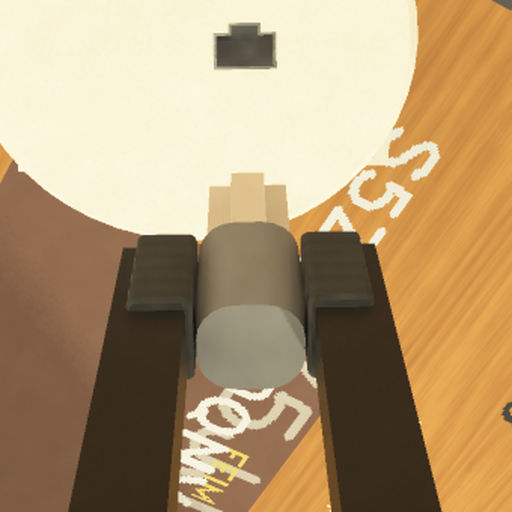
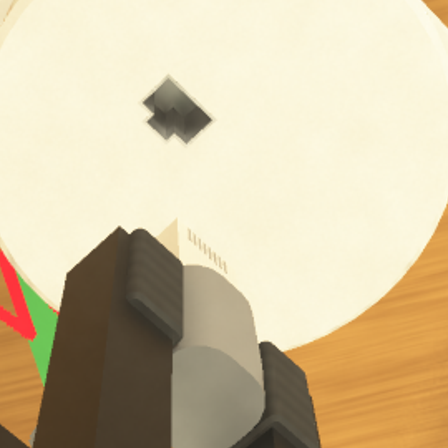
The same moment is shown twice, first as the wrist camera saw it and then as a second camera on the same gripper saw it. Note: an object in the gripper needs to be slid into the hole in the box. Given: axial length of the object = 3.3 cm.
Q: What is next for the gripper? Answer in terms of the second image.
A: It's lined up and straight, so push it straight in.
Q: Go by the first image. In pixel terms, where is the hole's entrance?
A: [244, 51]
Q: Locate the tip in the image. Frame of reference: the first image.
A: [247, 203]
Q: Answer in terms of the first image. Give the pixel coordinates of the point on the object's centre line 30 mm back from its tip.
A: [250, 330]
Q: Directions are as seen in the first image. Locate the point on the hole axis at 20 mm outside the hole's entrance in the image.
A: [245, 90]
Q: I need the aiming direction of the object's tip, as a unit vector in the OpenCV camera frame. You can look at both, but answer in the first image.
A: [0.00, -0.36, 0.93]
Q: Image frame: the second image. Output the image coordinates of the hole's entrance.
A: [177, 111]
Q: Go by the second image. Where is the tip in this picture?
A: [189, 258]
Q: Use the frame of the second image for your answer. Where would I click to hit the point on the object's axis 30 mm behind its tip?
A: [199, 384]
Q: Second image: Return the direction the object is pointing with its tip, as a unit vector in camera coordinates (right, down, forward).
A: [-0.03, -0.30, 0.95]
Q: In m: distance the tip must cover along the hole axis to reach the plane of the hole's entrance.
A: 0.0606 m
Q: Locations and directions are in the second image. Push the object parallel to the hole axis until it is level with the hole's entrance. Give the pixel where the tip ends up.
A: [178, 110]
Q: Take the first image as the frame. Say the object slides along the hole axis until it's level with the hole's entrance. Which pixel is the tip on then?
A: [245, 51]
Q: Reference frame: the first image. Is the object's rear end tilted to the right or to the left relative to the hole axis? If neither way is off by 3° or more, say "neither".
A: neither
